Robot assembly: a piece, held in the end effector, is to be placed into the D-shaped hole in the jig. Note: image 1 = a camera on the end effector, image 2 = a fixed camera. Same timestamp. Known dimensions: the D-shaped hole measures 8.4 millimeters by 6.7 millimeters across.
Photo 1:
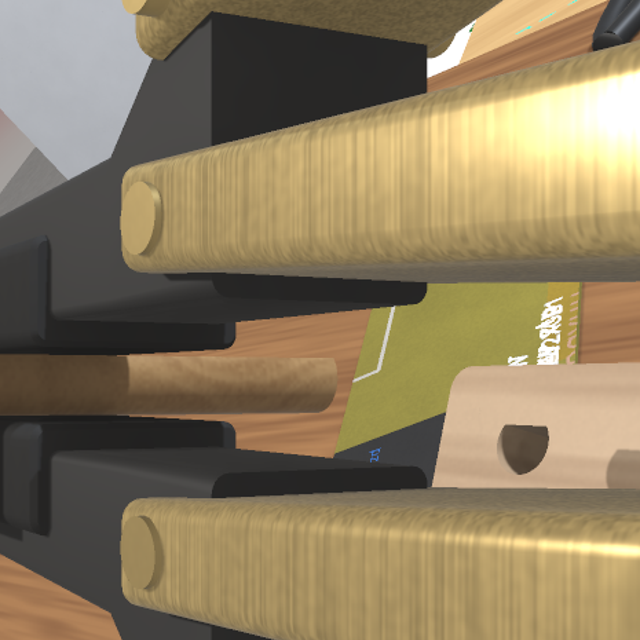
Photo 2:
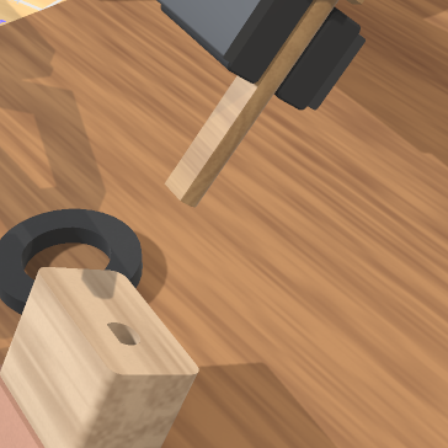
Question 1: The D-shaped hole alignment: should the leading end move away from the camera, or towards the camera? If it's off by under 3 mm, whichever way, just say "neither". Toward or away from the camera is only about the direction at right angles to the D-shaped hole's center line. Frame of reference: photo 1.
neither

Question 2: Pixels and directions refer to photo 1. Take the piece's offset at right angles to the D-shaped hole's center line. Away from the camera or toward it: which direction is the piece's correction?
Away from the camera.

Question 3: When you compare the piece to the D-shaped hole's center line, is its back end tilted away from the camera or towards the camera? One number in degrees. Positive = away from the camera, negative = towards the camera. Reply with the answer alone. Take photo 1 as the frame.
-3

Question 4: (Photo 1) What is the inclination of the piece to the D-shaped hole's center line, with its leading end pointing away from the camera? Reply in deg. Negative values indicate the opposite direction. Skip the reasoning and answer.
3
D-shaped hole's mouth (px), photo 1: (522, 443)
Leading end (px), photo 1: (315, 378)
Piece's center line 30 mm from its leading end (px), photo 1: (86, 377)
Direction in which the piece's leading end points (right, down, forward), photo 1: [0.92, 0.00, 0.39]
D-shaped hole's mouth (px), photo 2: (122, 333)
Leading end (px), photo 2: (179, 195)
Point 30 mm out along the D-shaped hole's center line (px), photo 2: (173, 217)
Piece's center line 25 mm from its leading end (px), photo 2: (250, 91)
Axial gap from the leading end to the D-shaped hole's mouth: 34.8 mm
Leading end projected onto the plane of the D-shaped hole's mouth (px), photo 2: (120, 331)
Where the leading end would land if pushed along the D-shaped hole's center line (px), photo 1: (528, 443)

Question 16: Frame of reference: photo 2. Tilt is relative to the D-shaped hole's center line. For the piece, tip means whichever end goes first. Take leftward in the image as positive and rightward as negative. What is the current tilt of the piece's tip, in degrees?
10°

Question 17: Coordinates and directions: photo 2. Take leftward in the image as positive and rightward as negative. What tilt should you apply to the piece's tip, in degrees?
-10°
